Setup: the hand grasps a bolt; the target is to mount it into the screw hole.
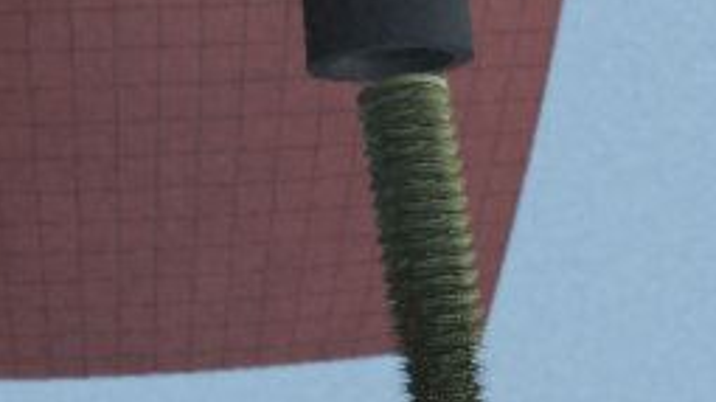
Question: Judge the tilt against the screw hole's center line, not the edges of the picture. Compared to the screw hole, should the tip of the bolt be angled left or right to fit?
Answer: Right.
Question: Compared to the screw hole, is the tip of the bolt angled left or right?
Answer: Left.
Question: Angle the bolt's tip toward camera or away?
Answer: toward
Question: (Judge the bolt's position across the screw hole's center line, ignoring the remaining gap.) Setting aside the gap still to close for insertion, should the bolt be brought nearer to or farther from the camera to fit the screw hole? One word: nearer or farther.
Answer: farther
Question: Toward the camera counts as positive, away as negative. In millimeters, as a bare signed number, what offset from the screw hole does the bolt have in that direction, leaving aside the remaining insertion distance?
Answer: 3
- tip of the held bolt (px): x=401, y=88
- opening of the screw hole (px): x=391, y=64
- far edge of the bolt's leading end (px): x=403, y=102
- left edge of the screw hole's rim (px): x=342, y=68
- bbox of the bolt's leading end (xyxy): [357, 71, 446, 104]
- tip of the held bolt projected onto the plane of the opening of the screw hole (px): x=399, y=58
